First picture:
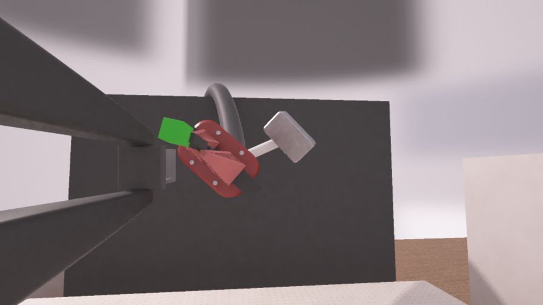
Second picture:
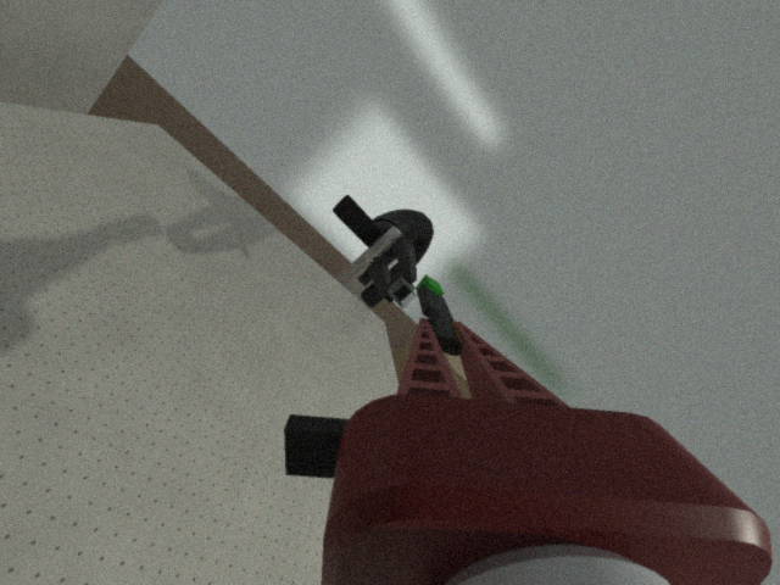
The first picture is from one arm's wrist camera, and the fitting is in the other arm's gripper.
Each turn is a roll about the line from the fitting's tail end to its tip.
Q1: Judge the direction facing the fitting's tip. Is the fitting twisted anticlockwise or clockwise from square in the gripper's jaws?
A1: Anticlockwise
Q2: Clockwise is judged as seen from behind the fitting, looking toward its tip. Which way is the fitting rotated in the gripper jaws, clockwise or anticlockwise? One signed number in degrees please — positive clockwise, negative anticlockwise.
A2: 28
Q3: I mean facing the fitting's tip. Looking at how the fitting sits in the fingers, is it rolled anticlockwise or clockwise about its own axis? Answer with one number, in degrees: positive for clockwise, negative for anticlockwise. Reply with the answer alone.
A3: -28
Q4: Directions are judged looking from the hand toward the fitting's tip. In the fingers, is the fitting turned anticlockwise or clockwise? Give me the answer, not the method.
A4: Clockwise
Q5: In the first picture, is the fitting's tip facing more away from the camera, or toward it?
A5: Toward
